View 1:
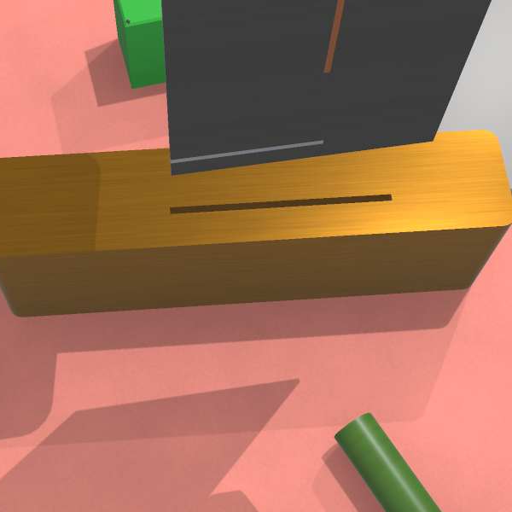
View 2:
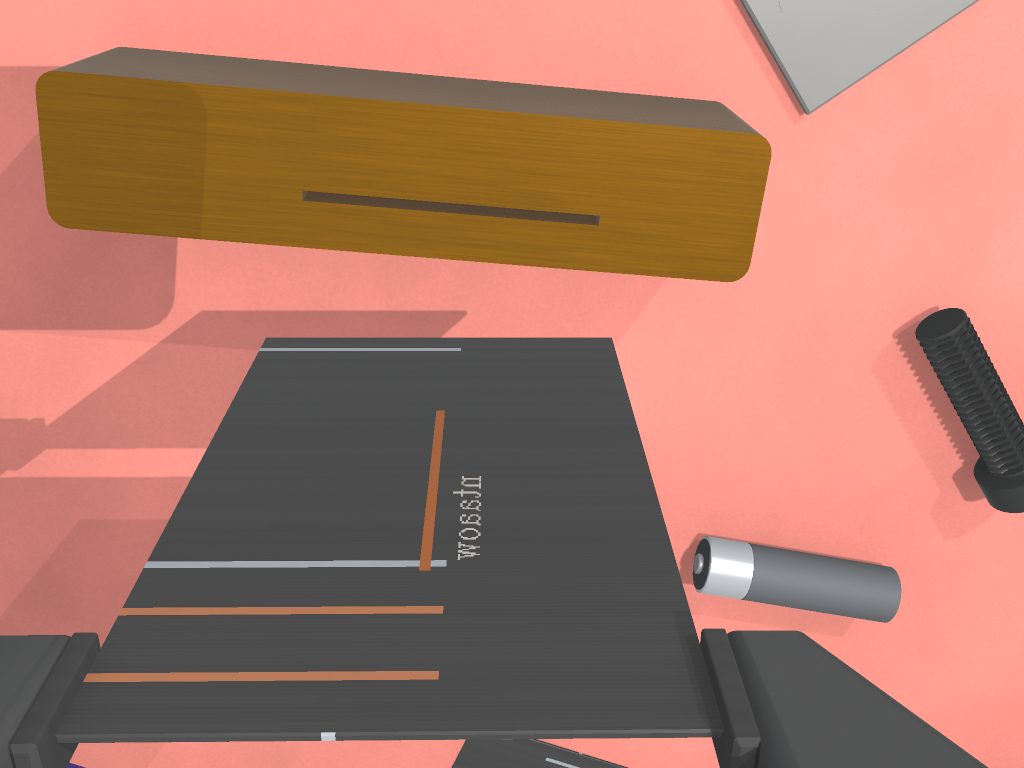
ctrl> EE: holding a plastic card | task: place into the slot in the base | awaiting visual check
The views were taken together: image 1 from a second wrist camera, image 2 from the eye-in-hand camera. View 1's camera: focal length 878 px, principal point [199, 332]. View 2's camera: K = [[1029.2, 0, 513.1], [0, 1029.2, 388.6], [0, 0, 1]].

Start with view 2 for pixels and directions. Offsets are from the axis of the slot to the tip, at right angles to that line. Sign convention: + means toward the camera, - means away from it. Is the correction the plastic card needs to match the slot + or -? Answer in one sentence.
The correction is +.
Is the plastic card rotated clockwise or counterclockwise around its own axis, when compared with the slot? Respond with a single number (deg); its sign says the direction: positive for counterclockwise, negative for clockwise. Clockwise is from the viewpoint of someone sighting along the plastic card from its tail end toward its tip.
+5
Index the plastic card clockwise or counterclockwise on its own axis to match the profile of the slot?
clockwise
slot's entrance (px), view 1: [281, 204]
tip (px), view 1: [302, 157]
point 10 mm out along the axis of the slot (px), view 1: [284, 181]
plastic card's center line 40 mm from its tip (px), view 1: [329, 15]
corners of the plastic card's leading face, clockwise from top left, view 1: [177, 171], [425, 139], [426, 142], [178, 175]
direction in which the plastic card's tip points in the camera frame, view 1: [0.00, 0.39, 0.92]
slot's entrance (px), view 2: [452, 208]
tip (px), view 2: [439, 339]
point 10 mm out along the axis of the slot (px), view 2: [450, 222]
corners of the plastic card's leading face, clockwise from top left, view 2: [275, 337], [602, 337], [602, 342], [275, 342]
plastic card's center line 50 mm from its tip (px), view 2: [419, 505]
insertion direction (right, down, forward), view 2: [-0.02, -0.42, 0.91]
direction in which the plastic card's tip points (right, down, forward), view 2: [-0.02, -0.42, 0.91]
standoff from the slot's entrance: 0.037 m
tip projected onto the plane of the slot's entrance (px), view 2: [448, 266]
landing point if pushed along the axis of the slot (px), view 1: [286, 244]
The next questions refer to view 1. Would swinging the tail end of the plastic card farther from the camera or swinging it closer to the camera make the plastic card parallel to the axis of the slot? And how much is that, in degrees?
0°
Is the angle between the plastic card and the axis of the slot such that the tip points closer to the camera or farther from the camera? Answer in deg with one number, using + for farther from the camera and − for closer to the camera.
0
